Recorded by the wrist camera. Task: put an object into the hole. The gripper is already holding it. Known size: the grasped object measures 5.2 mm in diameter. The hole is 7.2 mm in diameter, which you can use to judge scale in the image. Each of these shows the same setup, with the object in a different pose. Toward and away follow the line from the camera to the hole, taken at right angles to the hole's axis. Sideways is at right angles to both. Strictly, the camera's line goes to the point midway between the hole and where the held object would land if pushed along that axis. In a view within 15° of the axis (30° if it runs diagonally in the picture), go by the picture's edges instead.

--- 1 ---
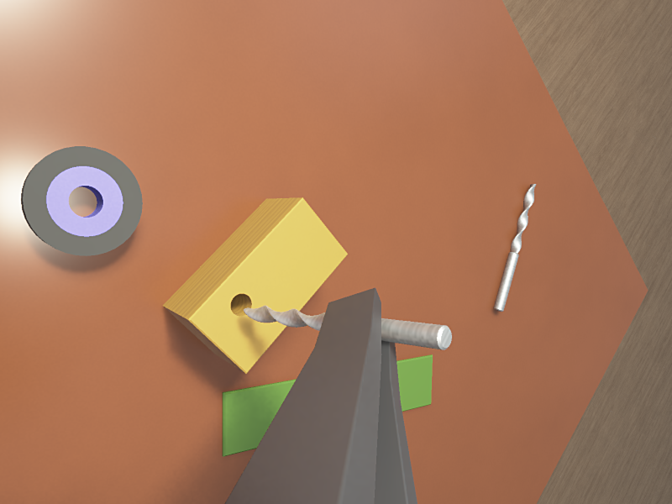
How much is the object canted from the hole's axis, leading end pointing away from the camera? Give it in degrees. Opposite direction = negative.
-9
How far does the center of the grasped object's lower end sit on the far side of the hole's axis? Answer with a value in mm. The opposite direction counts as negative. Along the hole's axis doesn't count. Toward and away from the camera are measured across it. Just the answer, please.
1
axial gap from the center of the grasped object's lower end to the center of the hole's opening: 6 mm

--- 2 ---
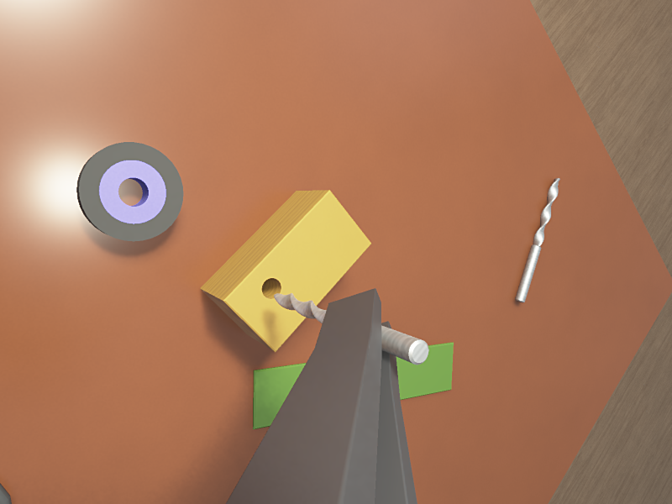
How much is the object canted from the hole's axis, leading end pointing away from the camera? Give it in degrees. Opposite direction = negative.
0
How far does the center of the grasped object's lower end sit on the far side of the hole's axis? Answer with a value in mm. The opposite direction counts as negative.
-2
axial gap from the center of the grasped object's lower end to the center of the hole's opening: 12 mm
